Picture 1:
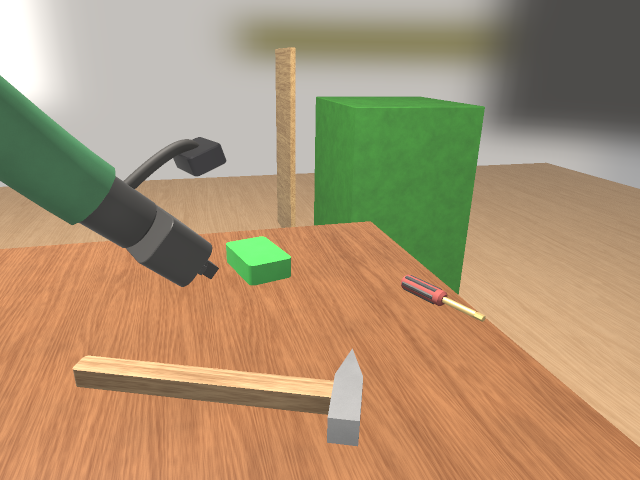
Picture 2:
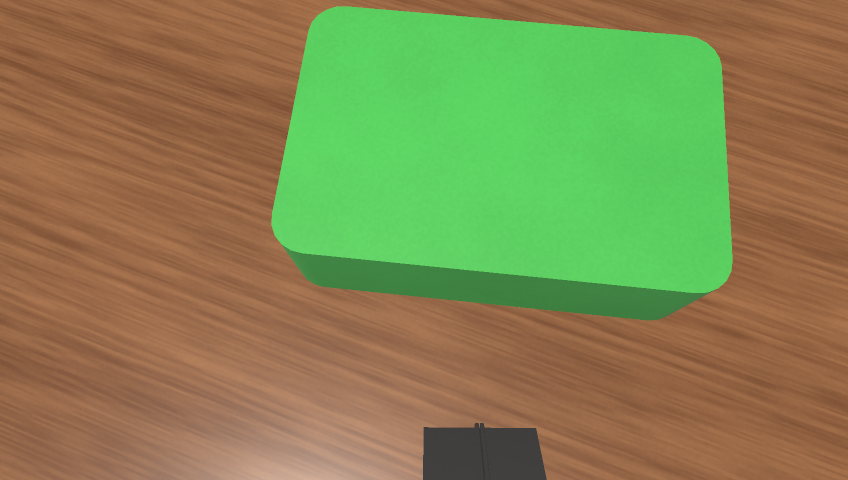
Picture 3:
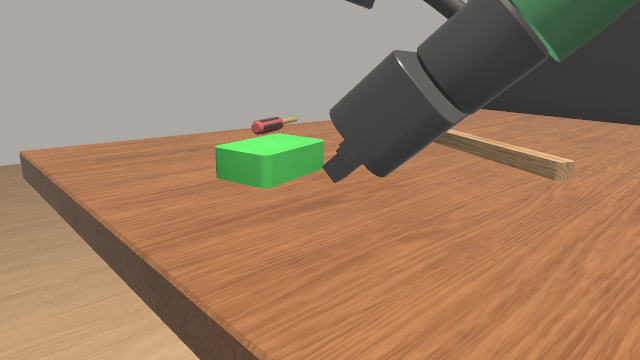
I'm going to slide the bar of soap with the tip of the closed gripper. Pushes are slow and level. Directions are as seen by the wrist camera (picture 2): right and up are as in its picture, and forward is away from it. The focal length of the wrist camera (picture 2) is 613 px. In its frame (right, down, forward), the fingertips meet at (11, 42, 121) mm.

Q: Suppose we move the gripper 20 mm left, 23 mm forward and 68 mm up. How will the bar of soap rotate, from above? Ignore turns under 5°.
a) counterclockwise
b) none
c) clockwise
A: c

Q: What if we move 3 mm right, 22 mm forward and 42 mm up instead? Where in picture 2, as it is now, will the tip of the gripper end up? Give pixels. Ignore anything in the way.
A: (480, 243)

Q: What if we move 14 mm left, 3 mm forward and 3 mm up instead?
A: (404, 433)
